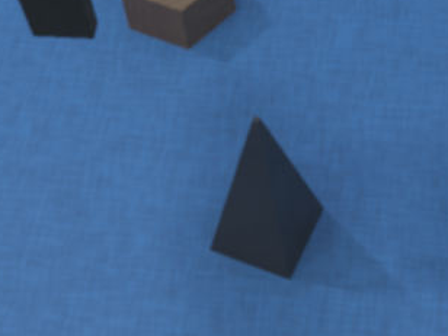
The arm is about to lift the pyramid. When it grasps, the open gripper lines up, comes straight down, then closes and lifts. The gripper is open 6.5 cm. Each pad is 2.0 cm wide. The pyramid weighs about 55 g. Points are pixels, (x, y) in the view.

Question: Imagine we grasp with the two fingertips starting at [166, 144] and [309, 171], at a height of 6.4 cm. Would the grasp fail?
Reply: No
